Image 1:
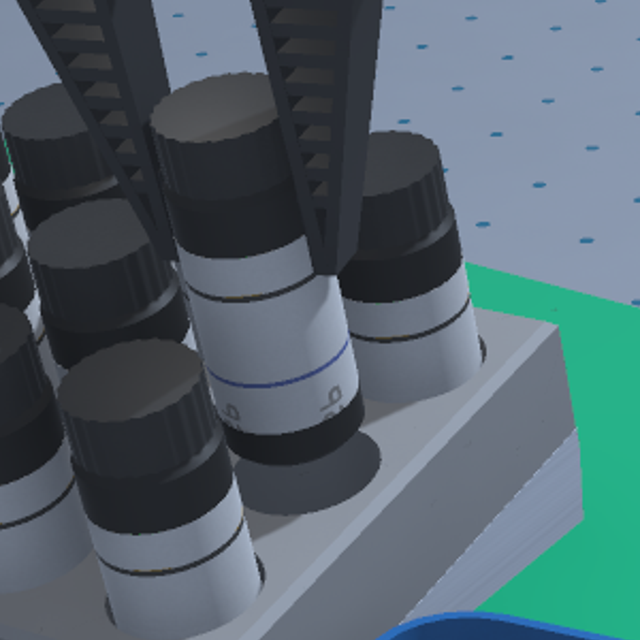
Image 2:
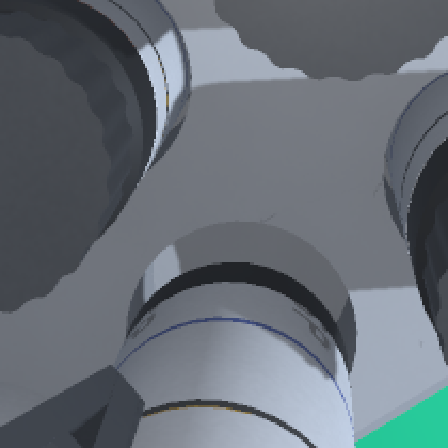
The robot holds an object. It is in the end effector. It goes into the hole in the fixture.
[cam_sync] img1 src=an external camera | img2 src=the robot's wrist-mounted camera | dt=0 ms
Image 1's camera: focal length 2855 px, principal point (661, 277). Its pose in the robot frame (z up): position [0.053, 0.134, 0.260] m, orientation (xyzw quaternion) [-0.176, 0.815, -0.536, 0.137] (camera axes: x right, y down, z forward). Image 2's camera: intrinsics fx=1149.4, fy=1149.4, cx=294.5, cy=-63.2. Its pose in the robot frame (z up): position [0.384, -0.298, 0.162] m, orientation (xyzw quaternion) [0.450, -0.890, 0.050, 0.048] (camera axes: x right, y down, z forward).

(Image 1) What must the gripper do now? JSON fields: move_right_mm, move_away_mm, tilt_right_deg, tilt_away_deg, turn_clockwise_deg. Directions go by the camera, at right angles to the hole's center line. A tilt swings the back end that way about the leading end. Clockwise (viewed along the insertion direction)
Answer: {"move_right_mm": 0.0, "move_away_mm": 0.2, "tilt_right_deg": 0, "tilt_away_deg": 0, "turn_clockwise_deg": 0}
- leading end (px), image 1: (296, 430)
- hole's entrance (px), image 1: (305, 469)
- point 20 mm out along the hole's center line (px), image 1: (285, 384)
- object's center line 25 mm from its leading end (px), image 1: (271, 322)
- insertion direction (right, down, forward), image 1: [0.12, 0.84, 0.52]
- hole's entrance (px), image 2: (241, 335)
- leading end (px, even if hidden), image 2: (235, 368)
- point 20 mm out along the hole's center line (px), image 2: (229, 405)
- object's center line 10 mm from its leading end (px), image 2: (229, 405)
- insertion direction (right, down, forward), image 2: [0.02, -0.05, 1.00]
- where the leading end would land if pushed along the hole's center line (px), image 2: (240, 337)
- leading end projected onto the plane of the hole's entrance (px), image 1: (305, 469)
